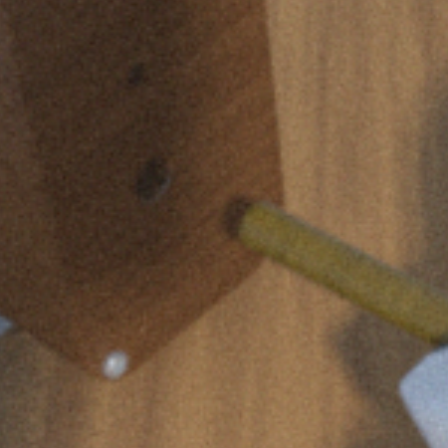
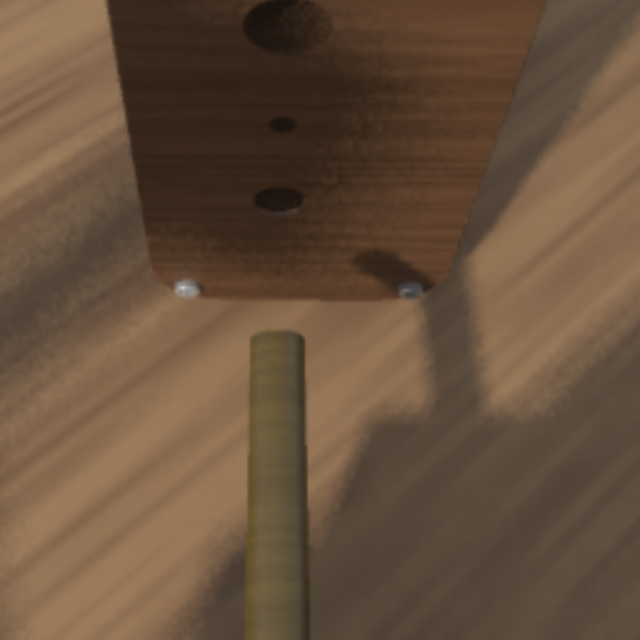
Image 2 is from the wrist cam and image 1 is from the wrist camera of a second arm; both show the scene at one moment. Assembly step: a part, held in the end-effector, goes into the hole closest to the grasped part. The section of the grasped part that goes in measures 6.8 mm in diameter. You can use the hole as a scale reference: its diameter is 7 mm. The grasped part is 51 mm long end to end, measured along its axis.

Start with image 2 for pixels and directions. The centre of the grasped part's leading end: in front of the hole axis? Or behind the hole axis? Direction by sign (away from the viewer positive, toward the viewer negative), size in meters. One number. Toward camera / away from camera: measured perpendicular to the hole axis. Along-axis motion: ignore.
-0.0025
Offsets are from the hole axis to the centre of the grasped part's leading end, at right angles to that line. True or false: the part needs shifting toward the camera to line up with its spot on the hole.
False
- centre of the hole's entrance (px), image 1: [153, 179]
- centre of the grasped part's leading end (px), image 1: [256, 223]
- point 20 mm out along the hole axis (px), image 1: [254, 233]
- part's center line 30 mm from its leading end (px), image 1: [429, 314]
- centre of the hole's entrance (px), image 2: [278, 201]
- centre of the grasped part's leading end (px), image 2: [277, 340]
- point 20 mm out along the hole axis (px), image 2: [278, 340]
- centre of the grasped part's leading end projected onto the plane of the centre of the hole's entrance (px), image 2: [277, 192]
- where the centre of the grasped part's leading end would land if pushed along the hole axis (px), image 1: [150, 167]
